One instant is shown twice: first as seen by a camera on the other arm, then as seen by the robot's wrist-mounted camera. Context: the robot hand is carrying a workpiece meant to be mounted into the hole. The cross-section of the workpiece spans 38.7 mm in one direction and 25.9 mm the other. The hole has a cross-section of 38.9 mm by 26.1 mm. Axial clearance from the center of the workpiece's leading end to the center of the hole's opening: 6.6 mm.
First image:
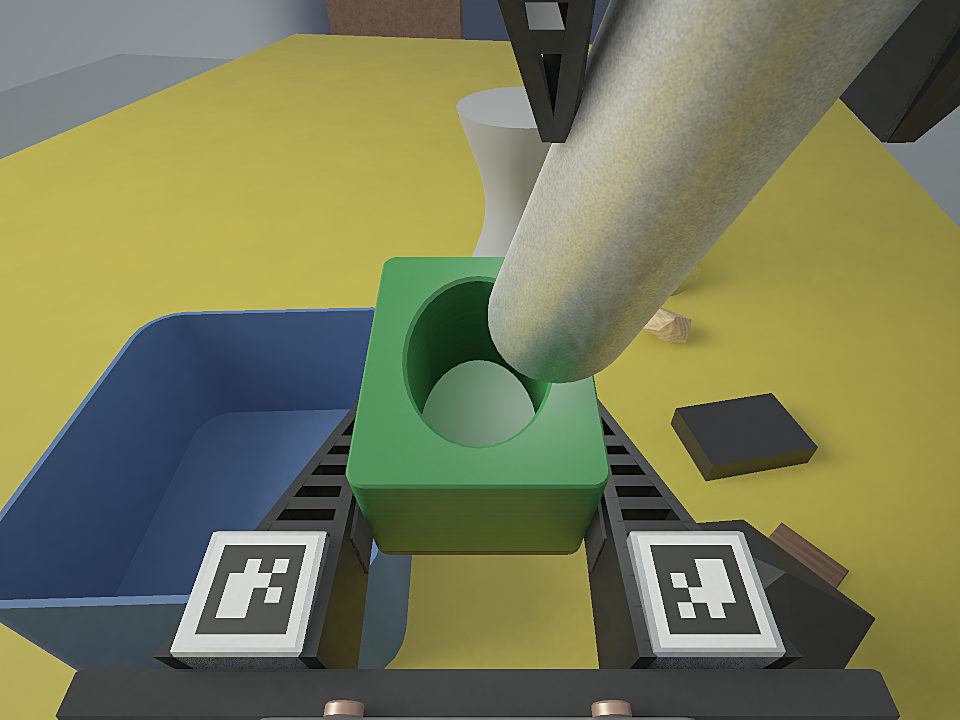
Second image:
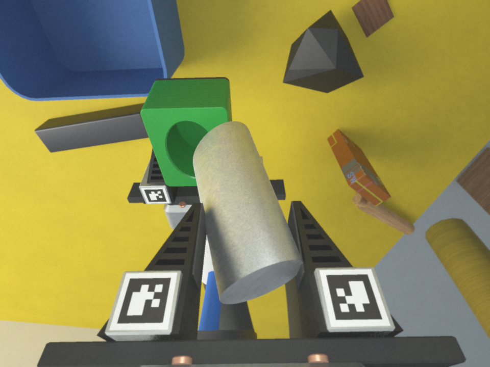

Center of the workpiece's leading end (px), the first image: [568, 301]
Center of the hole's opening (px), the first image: [478, 350]
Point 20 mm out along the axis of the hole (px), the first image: [478, 265]
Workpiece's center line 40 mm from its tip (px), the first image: [699, 86]
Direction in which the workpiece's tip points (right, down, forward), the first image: [-0.25, 0.54, 0.81]
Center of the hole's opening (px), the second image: [192, 152]
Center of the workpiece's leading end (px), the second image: [221, 151]
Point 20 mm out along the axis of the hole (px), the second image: [187, 180]
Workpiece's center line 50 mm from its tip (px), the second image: [247, 242]
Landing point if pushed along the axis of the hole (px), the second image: [221, 143]
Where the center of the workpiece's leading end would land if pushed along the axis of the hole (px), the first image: [563, 326]
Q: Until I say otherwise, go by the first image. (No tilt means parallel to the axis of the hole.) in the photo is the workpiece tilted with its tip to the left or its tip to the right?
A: left
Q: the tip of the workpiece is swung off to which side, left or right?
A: left
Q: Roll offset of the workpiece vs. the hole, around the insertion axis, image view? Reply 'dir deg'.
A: cw 31
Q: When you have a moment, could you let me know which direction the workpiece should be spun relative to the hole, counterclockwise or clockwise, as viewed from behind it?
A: Counterclockwise
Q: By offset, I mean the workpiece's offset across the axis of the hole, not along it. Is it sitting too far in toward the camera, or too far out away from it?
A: Too far out away from it
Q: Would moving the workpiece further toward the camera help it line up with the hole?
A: Yes
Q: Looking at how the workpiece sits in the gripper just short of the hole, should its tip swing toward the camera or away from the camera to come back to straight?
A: Its tip should swing 4° toward the camera.
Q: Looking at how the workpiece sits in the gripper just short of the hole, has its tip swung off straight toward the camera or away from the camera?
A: Its tip has swung 4° away from the camera.
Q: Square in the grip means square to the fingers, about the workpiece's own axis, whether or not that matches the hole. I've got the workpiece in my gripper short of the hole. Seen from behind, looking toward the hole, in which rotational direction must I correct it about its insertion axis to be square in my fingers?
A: Counter-clockwise
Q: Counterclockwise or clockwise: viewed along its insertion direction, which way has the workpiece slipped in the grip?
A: It has slipped clockwise in the grip.
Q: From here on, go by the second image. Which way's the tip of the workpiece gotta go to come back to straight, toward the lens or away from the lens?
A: Away
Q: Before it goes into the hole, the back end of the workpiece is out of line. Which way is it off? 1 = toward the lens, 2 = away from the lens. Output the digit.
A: 2
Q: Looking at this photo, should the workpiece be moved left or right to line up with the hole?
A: It should be moved left.
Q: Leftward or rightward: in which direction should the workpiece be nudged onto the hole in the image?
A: Leftward
